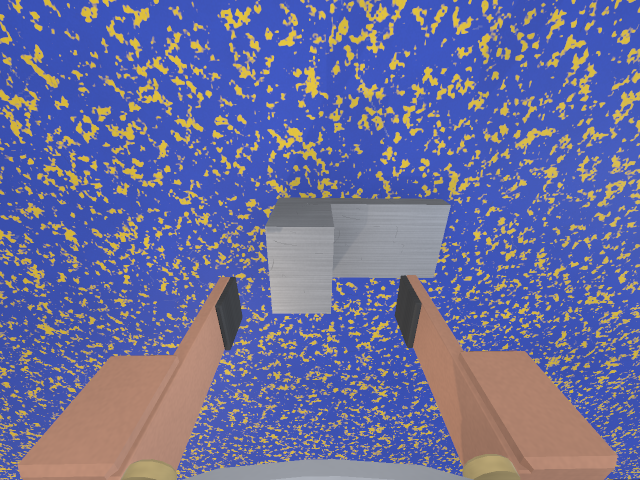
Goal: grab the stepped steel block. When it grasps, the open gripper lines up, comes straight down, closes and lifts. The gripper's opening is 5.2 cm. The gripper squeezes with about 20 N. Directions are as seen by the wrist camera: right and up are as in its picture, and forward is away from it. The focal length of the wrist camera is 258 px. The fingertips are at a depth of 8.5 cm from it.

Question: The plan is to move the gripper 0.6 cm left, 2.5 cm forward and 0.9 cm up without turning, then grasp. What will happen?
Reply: It's held firmly, and lifts cleanly.
